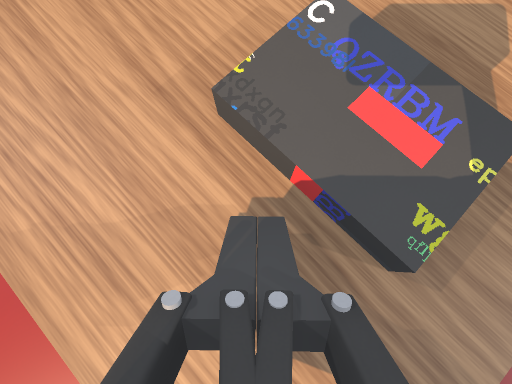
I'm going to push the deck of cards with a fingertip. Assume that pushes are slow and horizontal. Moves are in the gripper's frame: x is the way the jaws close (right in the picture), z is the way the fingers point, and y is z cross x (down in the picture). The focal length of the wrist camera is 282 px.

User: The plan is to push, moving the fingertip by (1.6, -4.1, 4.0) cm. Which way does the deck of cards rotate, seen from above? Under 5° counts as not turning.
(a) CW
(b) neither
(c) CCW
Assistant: a

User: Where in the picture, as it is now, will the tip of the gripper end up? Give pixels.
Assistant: (297, 93)

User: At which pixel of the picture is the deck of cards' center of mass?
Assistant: (357, 123)

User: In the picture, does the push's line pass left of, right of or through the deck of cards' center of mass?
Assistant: Left of it

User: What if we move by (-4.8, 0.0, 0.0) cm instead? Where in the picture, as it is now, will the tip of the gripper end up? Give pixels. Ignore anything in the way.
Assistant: (127, 228)

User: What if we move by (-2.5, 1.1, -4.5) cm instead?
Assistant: (157, 373)
